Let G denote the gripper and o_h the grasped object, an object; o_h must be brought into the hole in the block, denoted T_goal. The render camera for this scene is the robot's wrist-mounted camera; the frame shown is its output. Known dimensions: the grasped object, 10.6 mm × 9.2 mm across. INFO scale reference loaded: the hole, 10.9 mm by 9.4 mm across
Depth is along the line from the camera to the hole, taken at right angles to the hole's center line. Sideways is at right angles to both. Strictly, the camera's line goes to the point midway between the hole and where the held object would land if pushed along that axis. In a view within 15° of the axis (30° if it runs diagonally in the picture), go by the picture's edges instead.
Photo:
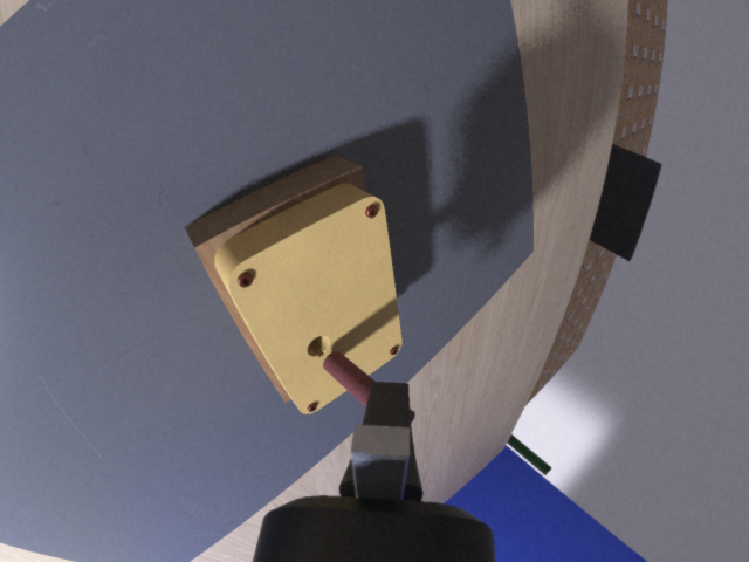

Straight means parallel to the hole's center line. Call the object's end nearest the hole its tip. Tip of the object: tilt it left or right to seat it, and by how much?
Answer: Right by 6°

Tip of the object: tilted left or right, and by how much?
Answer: Left by 6°

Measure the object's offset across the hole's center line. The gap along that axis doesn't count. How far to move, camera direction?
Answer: 7.9 mm toward the camera.

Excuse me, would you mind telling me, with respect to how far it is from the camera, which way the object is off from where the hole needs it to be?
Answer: Too far from the camera

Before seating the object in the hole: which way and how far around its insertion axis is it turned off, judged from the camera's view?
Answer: clockwise 12°

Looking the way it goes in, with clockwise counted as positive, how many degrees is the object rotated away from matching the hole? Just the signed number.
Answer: +12

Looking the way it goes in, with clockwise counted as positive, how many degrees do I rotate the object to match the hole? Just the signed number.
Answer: -12
